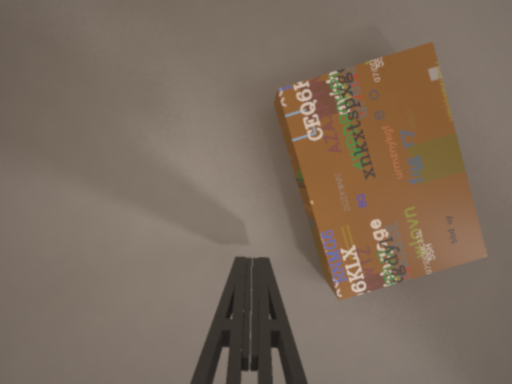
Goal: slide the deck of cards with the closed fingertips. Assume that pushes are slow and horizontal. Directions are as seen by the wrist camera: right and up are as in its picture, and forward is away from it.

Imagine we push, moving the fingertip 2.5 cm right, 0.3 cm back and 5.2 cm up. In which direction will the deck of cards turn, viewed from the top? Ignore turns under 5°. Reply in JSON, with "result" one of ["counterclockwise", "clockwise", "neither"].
{"result": "clockwise"}

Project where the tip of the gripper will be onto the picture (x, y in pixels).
(315, 134)
